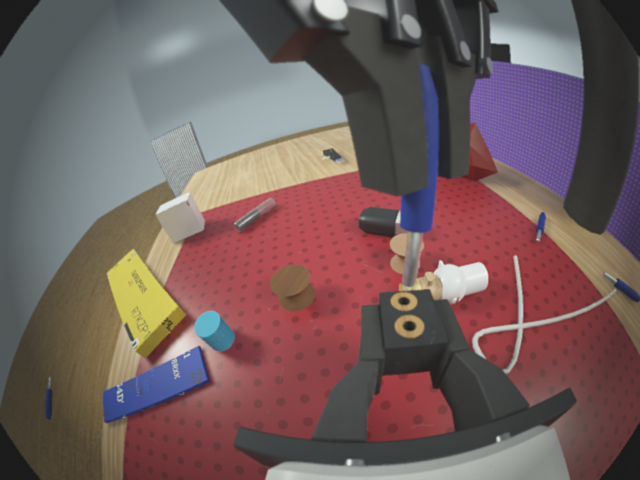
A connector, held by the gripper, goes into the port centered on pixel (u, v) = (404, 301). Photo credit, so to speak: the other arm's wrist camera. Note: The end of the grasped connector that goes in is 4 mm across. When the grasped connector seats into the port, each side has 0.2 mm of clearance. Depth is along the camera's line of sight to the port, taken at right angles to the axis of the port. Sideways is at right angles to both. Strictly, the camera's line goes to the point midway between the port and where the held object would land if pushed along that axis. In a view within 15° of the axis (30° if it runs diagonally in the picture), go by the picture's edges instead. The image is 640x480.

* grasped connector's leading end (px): (408, 284)
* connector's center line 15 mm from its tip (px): (414, 236)
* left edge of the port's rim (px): (397, 300)
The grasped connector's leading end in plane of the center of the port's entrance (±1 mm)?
no
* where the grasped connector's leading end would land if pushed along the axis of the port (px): (404, 313)
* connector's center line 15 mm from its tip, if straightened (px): (413, 236)
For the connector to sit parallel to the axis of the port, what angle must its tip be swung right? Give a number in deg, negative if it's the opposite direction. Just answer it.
2
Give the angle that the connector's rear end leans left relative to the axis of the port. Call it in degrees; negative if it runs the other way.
-2
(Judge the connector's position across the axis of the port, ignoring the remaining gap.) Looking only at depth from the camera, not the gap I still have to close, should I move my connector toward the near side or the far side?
Toward the far side.
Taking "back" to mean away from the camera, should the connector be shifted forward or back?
back
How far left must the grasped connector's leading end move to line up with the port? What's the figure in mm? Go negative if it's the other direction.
0.6
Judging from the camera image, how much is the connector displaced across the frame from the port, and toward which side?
0.6 mm toward the right
